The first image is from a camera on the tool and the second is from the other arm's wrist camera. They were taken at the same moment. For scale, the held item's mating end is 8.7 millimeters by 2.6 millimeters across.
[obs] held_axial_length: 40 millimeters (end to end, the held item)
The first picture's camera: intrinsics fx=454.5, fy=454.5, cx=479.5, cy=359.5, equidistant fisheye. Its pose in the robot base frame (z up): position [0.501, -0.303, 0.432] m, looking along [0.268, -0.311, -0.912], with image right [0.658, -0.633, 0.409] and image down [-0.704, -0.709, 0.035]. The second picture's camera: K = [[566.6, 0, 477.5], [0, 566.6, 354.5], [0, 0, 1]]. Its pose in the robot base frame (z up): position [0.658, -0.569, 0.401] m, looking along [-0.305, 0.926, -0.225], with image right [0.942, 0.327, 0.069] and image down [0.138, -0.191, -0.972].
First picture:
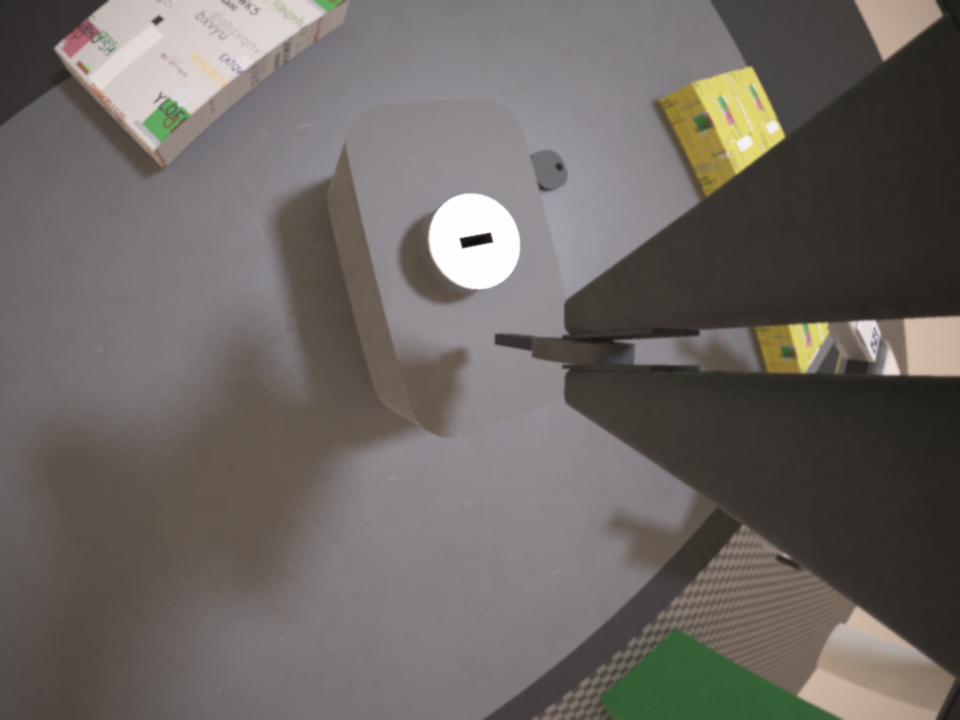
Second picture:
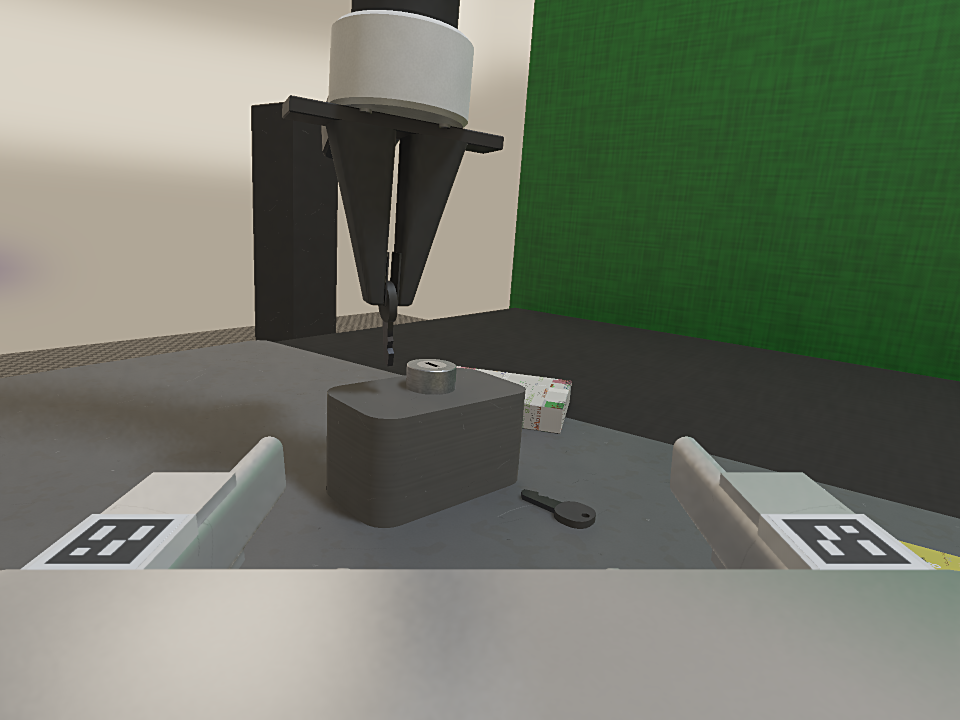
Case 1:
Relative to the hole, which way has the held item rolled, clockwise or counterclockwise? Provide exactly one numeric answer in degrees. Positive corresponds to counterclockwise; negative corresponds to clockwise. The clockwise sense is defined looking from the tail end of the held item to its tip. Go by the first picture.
-16
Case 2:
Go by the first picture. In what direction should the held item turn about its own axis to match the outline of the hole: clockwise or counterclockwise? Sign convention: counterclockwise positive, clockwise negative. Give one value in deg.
+16
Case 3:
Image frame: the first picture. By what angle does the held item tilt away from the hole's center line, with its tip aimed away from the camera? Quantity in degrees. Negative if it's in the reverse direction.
-1
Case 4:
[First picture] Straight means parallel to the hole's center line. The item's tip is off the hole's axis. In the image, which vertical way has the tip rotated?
Up
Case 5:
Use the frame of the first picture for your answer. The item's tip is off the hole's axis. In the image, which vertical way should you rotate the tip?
Down
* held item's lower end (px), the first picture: (504, 338)
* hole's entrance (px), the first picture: (476, 240)
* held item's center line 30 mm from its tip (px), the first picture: (581, 350)
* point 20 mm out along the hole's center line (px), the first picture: (515, 221)
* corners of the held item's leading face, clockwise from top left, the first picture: (500, 333), (509, 333), (509, 343), (499, 343)
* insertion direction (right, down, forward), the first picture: [-0.41, -0.04, 0.91]
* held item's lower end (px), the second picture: (389, 365)
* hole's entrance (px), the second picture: (431, 364)
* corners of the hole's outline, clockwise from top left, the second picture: (423, 362), (428, 362), (440, 366), (435, 367)
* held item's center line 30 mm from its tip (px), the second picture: (387, 302)
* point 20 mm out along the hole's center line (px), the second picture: (433, 325)
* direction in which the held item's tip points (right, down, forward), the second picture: [-0.02, 0.96, 0.29]
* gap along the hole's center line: 2.6 mm
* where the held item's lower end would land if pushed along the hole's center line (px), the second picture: (389, 370)
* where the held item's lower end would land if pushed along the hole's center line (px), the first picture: (499, 338)
